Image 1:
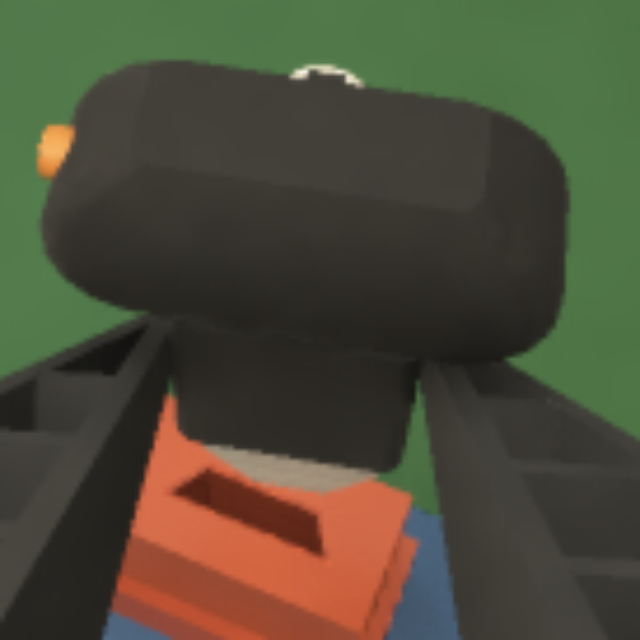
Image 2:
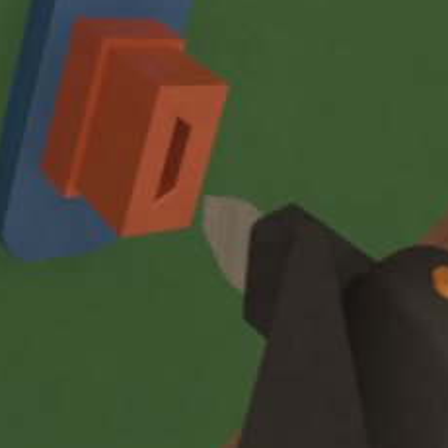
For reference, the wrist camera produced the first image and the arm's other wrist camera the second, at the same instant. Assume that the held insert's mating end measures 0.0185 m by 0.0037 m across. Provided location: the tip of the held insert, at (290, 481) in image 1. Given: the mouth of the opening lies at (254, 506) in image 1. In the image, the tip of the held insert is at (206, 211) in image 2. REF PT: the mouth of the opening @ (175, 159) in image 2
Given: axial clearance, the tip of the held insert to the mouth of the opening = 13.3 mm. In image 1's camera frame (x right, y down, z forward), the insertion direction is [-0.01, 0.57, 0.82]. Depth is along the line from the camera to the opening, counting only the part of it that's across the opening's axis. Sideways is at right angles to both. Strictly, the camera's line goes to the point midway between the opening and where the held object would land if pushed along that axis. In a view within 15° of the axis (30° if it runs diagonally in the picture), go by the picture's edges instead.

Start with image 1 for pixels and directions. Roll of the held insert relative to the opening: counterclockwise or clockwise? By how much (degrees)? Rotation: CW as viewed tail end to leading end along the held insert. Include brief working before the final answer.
Across its leading end, its midline runs from (256, 475) to (324, 487)
Matched to the opening, that would run from (258, 468) to (322, 494)
So it's rolled about 13° counterclockwise
So: 13° counterclockwise

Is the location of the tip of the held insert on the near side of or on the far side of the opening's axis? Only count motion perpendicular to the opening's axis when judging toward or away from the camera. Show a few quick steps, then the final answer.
Image 1: leading end at (290, 481), opening at (254, 506)
Image 2: leading end at (206, 211), opening at (175, 159)
Let g be the gap along the axis, d the offset away from image 1's camera, and s the offset to the right in image 1
s ≈ 4.0 mm
In image 1 it looks 2.6 mm out along the axis: 0.32 g + 0.95 d - 0.03 s = 2.6
In image 2 it looks 11.2 mm out along the axis: 0.71 g + 0.38 d + 0.59 s = 11.2
Solving: g = 13.3 mm, d = -1.6 mm
So: Near side

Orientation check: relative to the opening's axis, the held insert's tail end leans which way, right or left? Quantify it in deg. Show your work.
Leading end at (290, 481)
50 mm back along its center line: (305, 239)
If it were straight, that would be at (301, 267)
The difference has a component of 3.7 px right
At about 12.26 px/mm, that's 3.7 / 12.26 = 0.3 mm
Its tail end leans asin(0.3 / 50) = 0° that way
So: 0°

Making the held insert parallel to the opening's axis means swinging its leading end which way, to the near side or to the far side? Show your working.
If it were straight, the held insert would be seen about 20° from end-on
It's seen about 23° from end-on
Its tail end leans 23 - 20 = 3° to the far side, so its leading end points to the near side
So: Far side

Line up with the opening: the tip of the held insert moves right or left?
Left

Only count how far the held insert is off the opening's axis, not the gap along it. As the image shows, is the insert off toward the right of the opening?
Yes
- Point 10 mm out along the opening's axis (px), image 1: (254, 476)
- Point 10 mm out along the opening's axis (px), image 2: (202, 183)
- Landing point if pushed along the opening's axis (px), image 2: (170, 178)
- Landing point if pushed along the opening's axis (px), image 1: (288, 521)
